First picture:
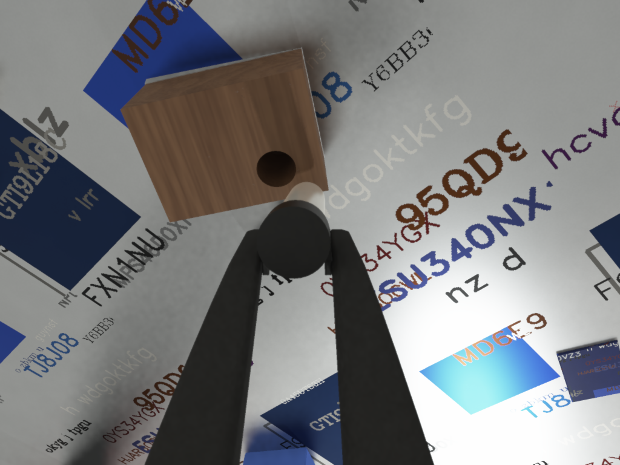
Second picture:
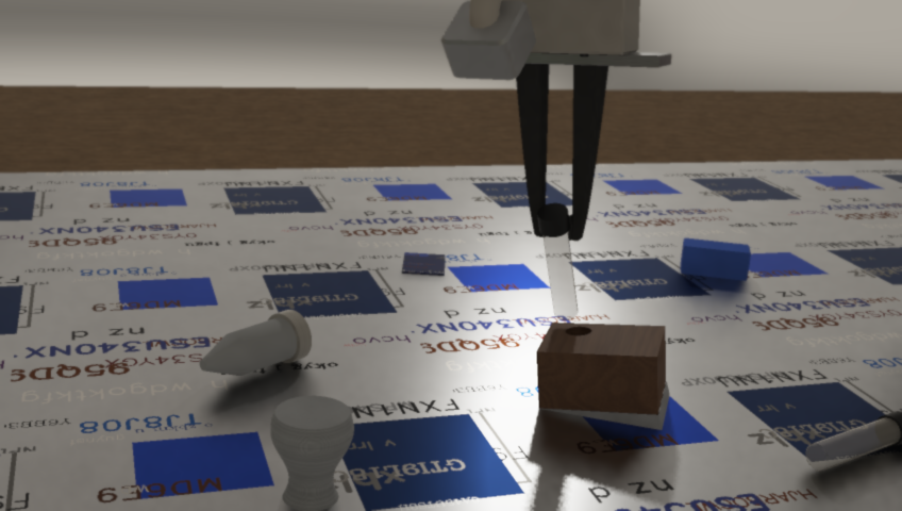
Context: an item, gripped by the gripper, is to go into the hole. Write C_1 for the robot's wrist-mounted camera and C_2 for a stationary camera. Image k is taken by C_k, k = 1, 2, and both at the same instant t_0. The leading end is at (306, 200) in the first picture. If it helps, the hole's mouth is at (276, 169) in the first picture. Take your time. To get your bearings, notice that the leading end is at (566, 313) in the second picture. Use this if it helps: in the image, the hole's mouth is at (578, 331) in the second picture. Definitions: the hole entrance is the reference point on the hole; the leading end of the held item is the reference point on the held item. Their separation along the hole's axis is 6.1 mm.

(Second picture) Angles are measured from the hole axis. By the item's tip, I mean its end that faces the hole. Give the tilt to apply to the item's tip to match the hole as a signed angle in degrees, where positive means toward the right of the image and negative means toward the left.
-4°
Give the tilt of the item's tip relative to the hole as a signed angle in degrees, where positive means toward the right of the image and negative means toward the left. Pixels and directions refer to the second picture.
+4°
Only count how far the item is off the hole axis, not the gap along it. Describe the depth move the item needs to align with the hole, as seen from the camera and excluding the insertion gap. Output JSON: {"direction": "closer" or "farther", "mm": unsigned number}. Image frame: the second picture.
{"direction": "closer", "mm": 13.8}
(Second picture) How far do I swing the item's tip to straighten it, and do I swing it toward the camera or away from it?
21°, toward the camera
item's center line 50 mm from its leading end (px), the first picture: (299, 224)
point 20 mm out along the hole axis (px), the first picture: (274, 193)
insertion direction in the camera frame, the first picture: [-0.03, -0.54, 0.84]
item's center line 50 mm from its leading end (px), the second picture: (557, 244)
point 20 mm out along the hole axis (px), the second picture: (577, 297)
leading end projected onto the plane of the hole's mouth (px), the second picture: (566, 323)
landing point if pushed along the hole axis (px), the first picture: (306, 192)
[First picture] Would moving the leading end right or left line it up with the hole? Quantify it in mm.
left, 11.6 mm
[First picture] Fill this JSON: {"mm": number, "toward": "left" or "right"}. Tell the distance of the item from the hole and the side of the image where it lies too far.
{"mm": 11.6, "toward": "right"}
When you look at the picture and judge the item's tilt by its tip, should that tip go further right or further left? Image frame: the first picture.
The tip should go further left.
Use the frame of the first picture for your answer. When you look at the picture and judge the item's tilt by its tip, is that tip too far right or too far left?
The tip is too far right.
